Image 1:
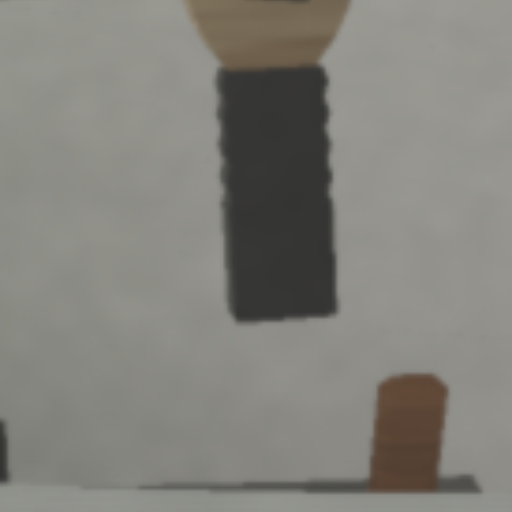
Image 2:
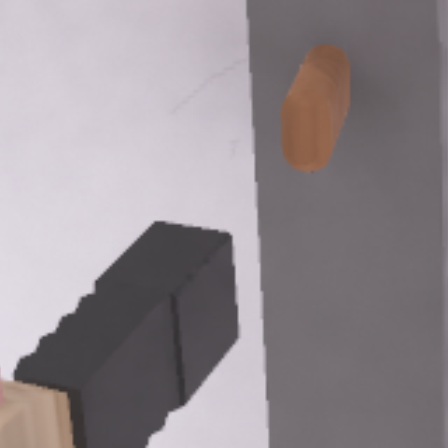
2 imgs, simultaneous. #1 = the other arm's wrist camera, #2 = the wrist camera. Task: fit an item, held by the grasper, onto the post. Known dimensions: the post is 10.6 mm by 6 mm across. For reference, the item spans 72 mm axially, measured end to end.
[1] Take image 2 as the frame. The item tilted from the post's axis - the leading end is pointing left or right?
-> Right
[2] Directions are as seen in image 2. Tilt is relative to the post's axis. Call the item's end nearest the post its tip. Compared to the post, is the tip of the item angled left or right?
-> Right.
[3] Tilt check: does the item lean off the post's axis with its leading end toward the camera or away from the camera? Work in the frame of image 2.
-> Toward
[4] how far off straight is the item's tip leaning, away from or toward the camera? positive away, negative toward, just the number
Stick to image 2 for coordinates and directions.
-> -9°
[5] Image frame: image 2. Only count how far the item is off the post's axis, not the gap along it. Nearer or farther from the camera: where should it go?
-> nearer
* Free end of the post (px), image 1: (414, 378)
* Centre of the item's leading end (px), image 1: (282, 313)
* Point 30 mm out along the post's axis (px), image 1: (433, 186)
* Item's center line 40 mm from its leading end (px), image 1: (269, 47)
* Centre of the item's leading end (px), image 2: (196, 279)
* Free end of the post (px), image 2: (304, 135)
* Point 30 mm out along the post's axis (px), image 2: (262, 233)
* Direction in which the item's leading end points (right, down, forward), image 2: [0.55, -0.37, 0.75]
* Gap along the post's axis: 4.9 mm
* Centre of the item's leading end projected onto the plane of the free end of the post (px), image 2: (204, 263)
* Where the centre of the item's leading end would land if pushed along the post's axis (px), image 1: (279, 342)
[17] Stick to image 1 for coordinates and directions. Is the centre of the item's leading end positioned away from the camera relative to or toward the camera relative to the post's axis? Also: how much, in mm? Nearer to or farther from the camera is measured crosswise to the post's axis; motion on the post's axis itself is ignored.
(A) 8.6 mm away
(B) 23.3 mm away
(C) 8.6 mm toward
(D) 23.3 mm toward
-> A
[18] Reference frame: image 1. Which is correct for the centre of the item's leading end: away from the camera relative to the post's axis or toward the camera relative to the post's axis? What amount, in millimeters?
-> Away, 8.6 mm
